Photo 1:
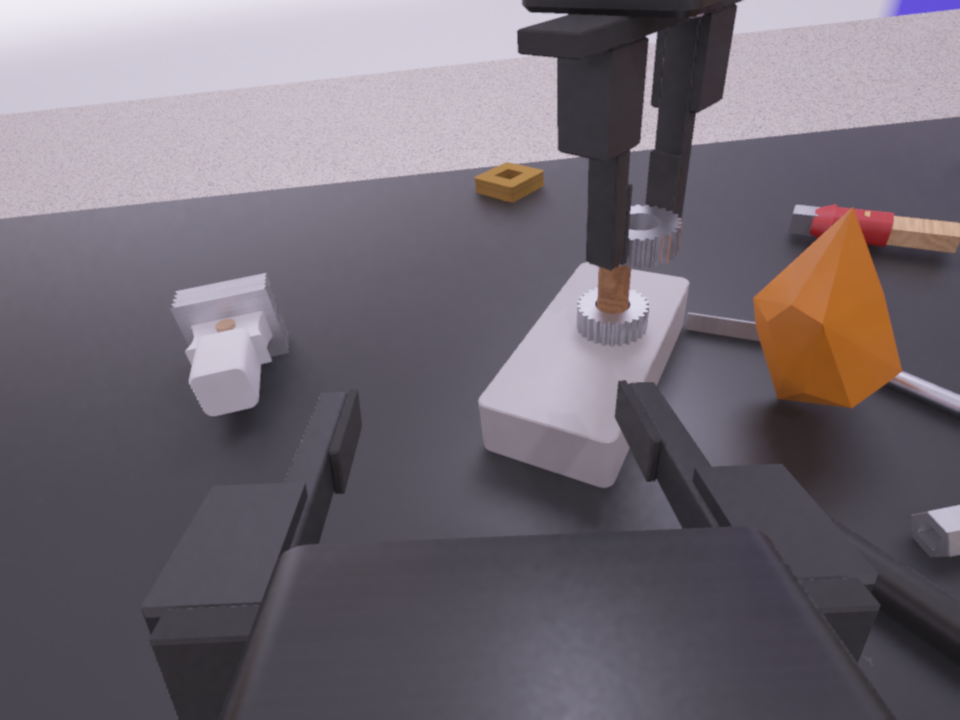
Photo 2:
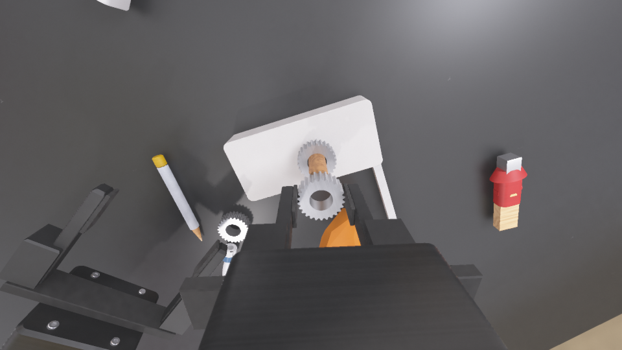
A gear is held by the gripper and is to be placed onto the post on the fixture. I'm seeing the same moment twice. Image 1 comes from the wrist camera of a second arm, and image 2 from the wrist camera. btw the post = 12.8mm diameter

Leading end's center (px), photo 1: [637, 249]
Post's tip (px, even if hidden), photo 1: [616, 246]
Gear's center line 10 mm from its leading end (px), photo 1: [639, 224]
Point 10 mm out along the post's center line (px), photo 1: [617, 222]
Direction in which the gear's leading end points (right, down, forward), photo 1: [0.10, 0.78, 0.62]
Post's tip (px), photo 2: [319, 178]
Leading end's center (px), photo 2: [320, 191]
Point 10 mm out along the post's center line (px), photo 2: [319, 185]
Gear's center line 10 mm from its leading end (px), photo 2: [321, 199]
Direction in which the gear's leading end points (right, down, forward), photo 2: [-0.04, -0.42, 0.90]
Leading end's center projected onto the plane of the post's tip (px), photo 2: [320, 190]
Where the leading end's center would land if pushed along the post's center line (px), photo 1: [637, 252]
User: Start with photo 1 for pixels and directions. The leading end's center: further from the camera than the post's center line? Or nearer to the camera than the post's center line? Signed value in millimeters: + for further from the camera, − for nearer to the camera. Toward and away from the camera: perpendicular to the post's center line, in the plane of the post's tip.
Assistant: -4.1
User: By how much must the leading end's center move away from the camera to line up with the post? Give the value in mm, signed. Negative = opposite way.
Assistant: 4.1
